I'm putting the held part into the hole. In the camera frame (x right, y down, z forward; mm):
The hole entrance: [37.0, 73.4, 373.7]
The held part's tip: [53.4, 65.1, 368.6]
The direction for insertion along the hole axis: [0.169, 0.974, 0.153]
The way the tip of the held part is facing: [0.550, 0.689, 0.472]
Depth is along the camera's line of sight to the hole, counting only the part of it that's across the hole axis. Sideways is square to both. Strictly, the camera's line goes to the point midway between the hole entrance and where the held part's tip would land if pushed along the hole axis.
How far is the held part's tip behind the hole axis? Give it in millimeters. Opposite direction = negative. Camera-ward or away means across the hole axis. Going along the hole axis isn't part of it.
-2.6

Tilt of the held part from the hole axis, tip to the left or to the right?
right

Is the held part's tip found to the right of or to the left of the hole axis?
right

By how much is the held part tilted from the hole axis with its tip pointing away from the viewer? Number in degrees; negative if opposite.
+25
